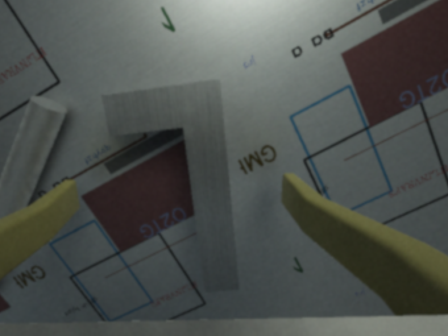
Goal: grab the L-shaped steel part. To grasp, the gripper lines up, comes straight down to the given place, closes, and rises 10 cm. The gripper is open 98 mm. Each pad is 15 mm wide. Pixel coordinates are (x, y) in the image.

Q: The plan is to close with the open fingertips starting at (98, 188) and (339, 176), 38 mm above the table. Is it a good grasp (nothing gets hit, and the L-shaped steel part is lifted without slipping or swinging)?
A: No.
